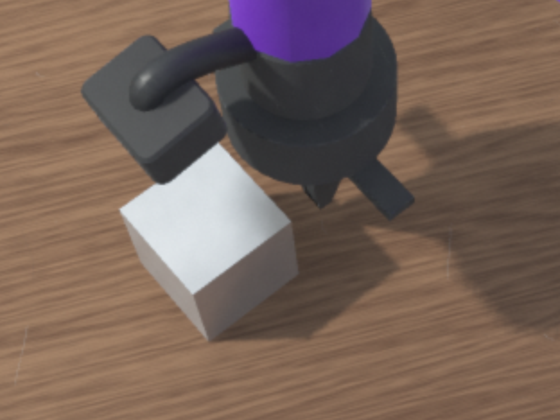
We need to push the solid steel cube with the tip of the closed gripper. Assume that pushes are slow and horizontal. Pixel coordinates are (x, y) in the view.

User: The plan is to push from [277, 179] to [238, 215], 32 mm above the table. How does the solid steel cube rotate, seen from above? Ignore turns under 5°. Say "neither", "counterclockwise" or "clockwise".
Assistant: neither
